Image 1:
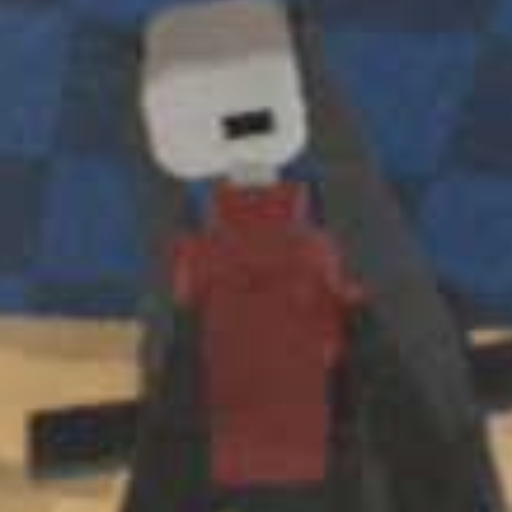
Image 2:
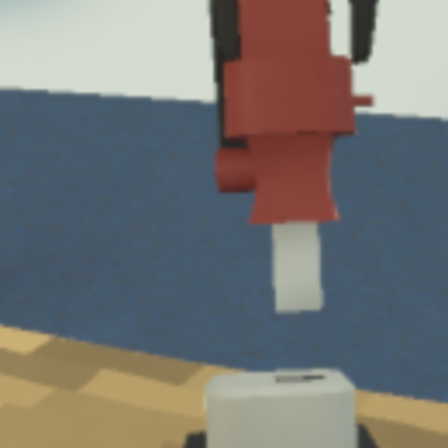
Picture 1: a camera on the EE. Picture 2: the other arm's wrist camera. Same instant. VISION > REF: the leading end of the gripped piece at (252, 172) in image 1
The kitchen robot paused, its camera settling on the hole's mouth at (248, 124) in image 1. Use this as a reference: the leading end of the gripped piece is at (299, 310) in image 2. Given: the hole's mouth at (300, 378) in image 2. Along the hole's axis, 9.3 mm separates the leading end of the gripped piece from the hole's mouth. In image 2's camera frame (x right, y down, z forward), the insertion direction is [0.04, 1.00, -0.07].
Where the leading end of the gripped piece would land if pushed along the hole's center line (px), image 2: (301, 380)
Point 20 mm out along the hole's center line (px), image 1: (253, 207)

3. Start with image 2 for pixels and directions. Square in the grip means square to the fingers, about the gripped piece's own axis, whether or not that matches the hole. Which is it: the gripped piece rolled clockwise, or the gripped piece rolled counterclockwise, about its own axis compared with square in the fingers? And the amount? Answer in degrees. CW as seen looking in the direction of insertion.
Can't tell exactly from this view: probably between 25 degrees clockwise and 3 degrees counterclockwise. A closer look or another angle would help.
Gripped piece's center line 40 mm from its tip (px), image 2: (285, 7)
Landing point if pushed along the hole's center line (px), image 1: (250, 135)

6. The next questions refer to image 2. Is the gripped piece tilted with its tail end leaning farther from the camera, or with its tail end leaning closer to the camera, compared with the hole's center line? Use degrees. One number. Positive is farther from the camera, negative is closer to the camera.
0

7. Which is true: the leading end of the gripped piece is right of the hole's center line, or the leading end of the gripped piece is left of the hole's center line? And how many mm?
Right, 0.1 mm
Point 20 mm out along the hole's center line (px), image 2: (295, 228)

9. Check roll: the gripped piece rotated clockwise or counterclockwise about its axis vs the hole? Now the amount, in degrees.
Hard to tell from this view: probably between 15 degrees clockwise and 13 degrees counterclockwise. A closer look or another angle would help.

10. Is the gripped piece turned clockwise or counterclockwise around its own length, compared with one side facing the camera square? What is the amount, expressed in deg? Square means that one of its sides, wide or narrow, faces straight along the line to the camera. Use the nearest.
Unclear from this view: somewhere between 22 degrees clockwise and 14 degrees counterclockwise. A closer look or another angle would help.
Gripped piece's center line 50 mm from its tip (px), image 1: (266, 435)

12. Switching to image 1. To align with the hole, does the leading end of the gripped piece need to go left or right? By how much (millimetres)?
Left, 0.1 mm

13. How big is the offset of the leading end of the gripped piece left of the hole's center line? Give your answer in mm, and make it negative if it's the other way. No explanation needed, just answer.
-0.1
